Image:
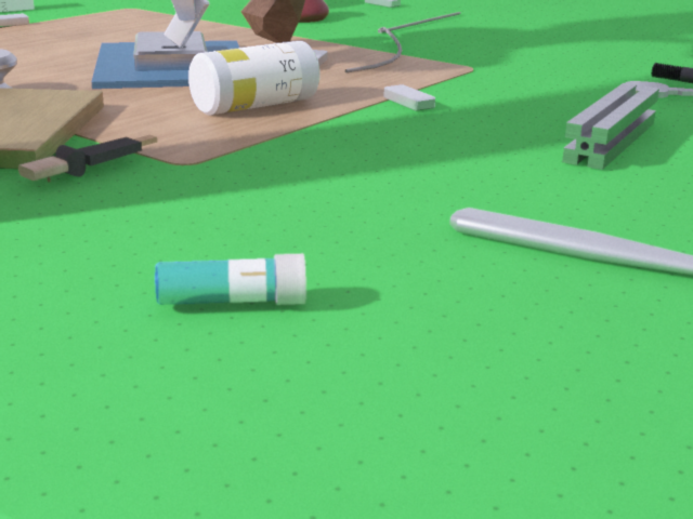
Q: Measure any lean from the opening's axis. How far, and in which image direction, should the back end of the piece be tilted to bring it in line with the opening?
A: 31.7° to the left
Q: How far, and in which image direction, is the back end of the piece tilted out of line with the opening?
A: 31.7° to the right
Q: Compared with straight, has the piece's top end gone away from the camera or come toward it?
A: Toward
